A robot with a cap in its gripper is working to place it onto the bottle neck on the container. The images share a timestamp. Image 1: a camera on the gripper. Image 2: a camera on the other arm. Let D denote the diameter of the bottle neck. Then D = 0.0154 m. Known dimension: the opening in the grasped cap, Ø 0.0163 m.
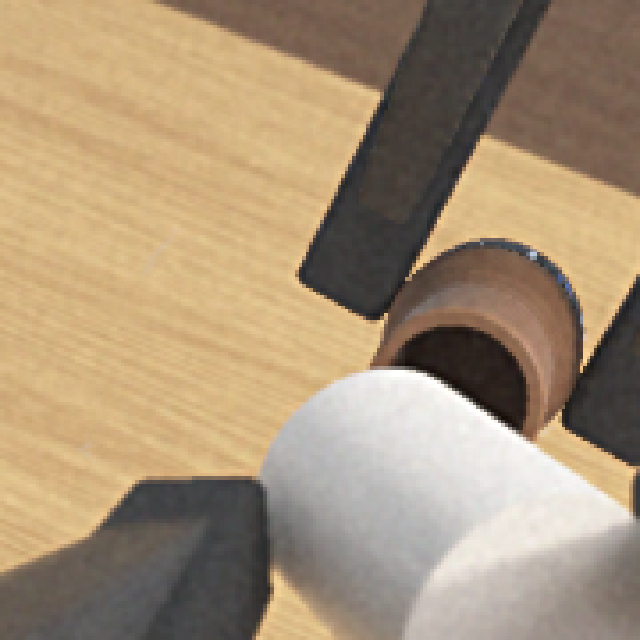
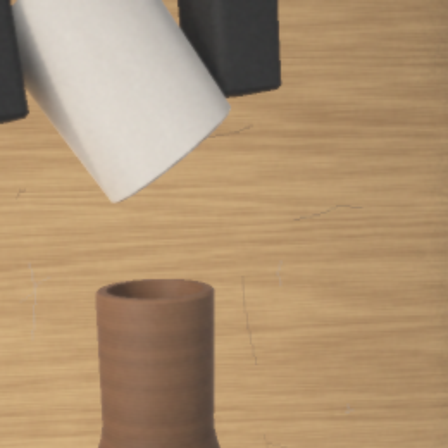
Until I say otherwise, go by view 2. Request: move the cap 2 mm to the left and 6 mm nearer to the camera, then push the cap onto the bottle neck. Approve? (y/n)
No. Tilt the cap's rear end 35.4° to the right and 6.9° further from the camera, pivoting on its leading end. Then make that move, and guide it straight on.
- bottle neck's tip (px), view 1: [453, 399]
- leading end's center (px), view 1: [369, 487]
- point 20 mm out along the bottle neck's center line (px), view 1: [426, 449]
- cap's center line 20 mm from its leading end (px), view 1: [506, 608]
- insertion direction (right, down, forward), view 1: [0.14, -0.18, 0.97]
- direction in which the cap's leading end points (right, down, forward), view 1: [-0.44, -0.33, 0.83]
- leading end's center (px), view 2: [170, 156]
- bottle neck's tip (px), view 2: [154, 288]
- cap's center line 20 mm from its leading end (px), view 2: [70, 14]
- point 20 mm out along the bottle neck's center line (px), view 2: [150, 120]
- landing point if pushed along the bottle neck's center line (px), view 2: [172, 280]
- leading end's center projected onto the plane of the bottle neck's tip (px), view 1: [398, 443]
